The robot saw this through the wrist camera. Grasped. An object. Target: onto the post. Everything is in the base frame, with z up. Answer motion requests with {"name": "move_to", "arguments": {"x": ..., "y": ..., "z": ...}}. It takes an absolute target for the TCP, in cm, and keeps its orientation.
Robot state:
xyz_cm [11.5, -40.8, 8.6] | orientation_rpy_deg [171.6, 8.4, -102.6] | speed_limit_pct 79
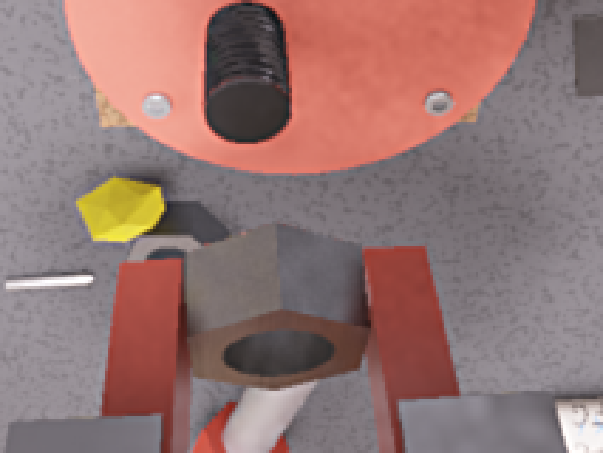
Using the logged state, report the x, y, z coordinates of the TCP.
[11.5, -40.8, 8.6]

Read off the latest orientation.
[171.6, 8.4, -102.6]
